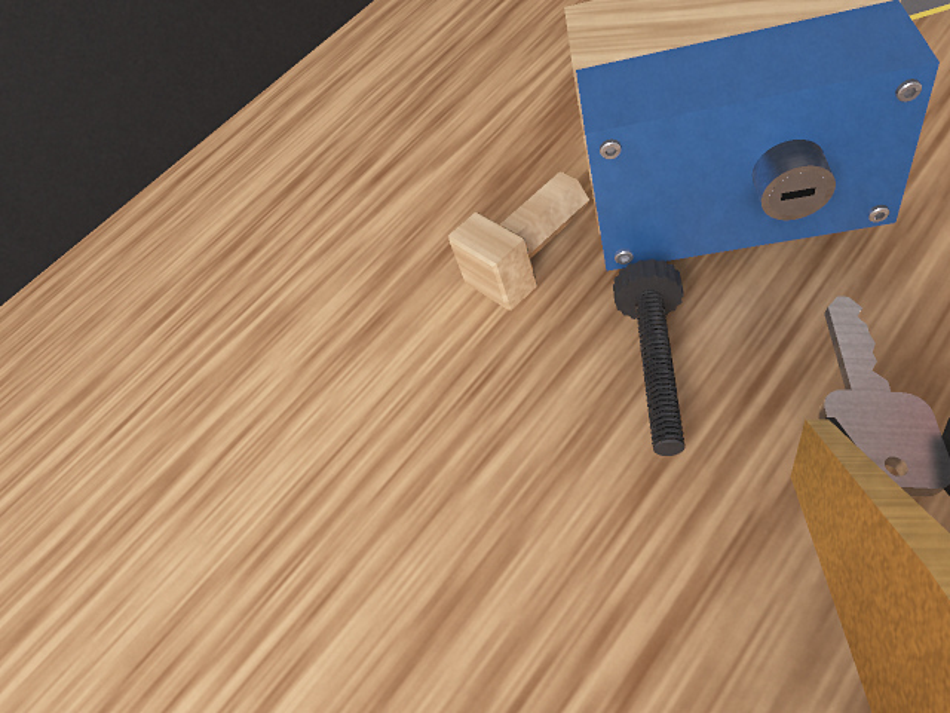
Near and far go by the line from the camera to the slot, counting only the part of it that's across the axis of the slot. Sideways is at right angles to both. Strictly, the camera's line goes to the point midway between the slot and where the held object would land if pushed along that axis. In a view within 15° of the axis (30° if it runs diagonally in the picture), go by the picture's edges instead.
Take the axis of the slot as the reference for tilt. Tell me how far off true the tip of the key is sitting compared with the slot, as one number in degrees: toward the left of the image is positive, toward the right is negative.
-3°
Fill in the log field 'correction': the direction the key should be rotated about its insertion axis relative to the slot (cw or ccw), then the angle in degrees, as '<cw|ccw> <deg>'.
ccw 14
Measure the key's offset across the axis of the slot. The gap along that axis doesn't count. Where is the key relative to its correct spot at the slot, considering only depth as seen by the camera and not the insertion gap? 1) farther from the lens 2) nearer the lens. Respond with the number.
2
